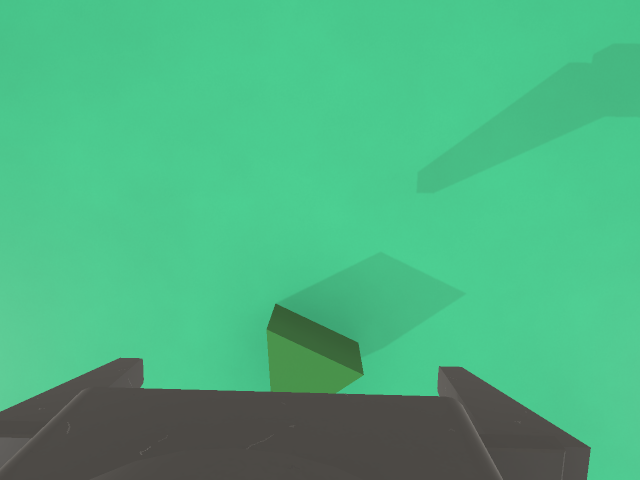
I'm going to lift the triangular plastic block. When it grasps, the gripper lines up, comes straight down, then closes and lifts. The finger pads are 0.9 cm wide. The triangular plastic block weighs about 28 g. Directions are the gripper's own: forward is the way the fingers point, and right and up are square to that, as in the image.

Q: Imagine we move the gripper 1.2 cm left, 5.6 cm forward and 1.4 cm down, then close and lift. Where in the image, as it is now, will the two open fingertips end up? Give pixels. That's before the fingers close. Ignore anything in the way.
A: [165, 345] and [380, 351]

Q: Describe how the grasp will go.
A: It's held firmly, and lifts cleanly.

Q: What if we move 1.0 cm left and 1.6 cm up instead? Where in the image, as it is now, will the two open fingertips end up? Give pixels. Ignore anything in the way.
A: [110, 320] and [409, 327]

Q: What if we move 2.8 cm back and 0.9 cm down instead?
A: [106, 445] and [458, 455]
